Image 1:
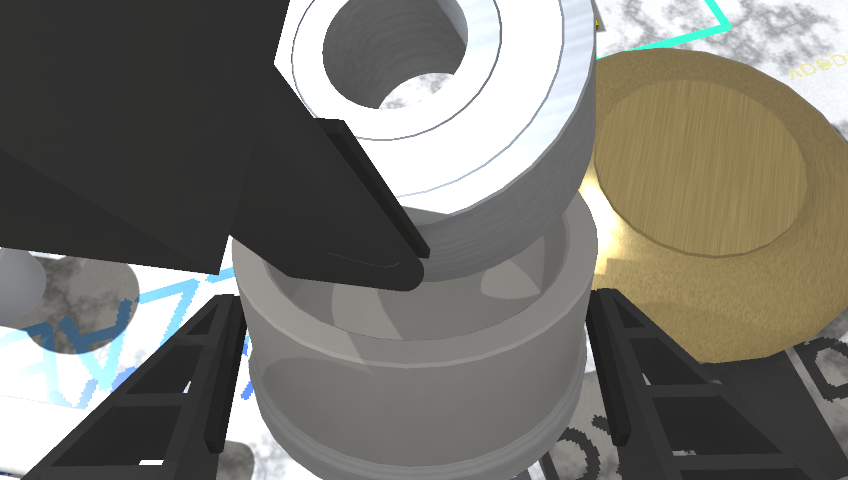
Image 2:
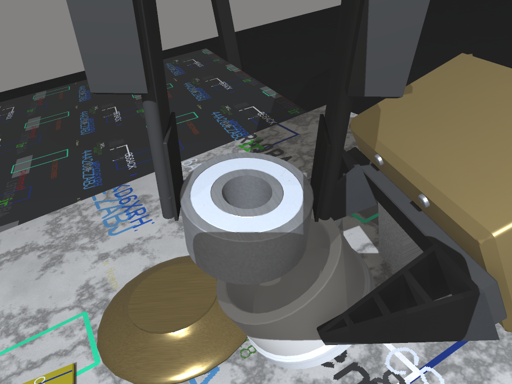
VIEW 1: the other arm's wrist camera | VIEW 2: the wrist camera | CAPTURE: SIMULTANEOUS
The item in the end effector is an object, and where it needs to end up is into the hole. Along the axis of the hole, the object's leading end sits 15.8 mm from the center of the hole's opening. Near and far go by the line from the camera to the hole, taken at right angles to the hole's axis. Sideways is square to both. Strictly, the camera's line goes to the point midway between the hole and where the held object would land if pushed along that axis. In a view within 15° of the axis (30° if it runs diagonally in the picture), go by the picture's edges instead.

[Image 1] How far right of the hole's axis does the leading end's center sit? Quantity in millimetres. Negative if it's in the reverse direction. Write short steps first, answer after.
Leading end at (431, 126), hole at (414, 224)
Gap along the axis ≈ 15.8 mm
Pushed straight in, it lands at (431, 212)
Its miss has a component of 16.8 px right
Scale that way ≈ 6.41 px/mm
Offset = 16.8 / 6.41 = 2.6 mm
Answer: 2.6

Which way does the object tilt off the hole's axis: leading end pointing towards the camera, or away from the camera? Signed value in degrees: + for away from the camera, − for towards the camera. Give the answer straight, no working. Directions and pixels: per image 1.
30

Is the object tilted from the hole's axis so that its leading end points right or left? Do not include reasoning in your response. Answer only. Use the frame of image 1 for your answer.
Right

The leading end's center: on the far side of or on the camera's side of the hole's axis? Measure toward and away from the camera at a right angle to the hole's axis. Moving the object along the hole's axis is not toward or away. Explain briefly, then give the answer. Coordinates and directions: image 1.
Image 1: leading end at (431, 126), hole at (414, 224)
Image 2: leading end at (246, 234), hole at (274, 260)
Let g be the gap along the axis, d the offset away from image 1's camera, and s the offset to the right in image 1
s ≈ 2.6 mm
In image 1 it looks 13.9 mm out along the axis: 0.77 g + 0.64 d - 0.01 s = 13.9
In image 2 it looks -2.2 mm across the axis (right is positive): -0.98 d + 0.21 s = -2.2
Solving: g = 15.8 mm, d = 2.8 mm
Answer: Far side
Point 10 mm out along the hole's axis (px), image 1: (413, 171)
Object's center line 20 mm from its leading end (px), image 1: (397, 51)
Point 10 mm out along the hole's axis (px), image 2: (262, 244)
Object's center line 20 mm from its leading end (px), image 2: (247, 195)
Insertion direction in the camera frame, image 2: [0.51, 0.69, 0.52]
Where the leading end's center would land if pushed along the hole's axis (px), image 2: (267, 259)
